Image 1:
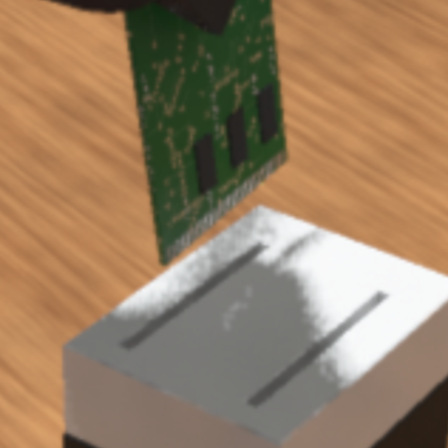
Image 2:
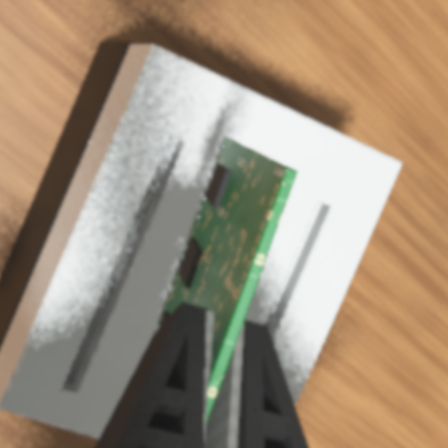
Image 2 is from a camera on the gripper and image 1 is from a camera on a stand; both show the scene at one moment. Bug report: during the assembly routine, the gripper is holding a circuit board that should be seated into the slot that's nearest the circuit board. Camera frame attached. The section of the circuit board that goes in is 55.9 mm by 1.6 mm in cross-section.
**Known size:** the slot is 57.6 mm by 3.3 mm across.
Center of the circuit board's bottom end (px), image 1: (226, 211)
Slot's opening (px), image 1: (197, 292)
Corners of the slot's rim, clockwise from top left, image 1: (119, 344), (259, 241), (269, 245), (130, 349)
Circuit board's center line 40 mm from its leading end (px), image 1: (207, 55)
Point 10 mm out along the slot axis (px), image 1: (198, 257)
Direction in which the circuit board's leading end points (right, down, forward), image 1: [0.12, 0.85, 0.51]
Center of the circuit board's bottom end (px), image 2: (177, 277)
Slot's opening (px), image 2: (123, 265)
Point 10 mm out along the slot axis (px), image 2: (132, 276)
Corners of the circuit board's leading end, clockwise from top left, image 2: (222, 139), (230, 142), (134, 410), (126, 408)
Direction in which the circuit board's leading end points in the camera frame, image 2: [-0.20, -0.16, 0.97]
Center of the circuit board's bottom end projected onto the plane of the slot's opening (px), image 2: (153, 253)
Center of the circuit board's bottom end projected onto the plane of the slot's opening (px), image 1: (224, 290)

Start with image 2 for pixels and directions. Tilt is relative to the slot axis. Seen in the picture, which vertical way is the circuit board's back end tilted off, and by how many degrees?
Up, 1.5°

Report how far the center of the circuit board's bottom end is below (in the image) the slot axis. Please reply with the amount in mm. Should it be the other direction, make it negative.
-2.2

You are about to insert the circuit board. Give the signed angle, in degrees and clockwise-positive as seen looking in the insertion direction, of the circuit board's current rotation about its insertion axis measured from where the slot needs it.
-4.2°

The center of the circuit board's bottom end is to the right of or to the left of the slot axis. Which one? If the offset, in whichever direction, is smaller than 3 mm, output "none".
Right

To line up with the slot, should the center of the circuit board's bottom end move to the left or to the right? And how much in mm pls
Left, 6.4 mm

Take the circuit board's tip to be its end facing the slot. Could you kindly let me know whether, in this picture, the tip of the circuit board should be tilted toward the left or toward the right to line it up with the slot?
The tip should be tilted toward the left.

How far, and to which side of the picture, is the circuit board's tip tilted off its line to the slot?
8.0° to the right
